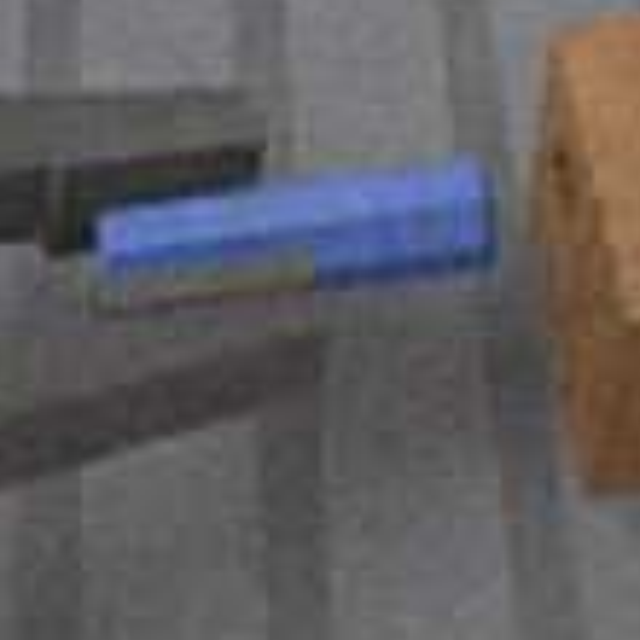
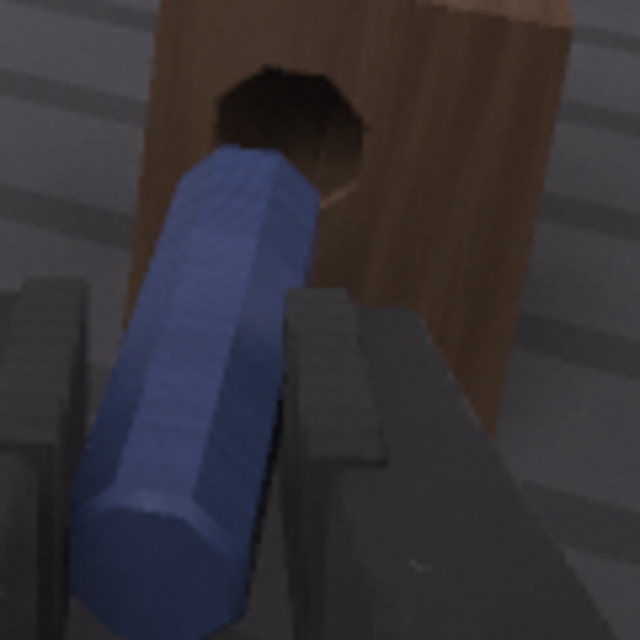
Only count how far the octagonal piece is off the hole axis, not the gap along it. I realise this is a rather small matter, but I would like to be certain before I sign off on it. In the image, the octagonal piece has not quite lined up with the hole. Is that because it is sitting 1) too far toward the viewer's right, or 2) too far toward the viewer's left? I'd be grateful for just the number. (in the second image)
2
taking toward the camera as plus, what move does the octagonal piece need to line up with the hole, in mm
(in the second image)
+2.9 mm
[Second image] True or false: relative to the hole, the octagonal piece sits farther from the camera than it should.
True
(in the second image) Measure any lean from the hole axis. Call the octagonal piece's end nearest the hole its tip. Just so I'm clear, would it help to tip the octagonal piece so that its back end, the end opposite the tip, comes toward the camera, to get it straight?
Yes
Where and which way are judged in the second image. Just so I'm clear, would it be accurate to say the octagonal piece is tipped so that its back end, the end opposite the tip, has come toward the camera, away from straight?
No
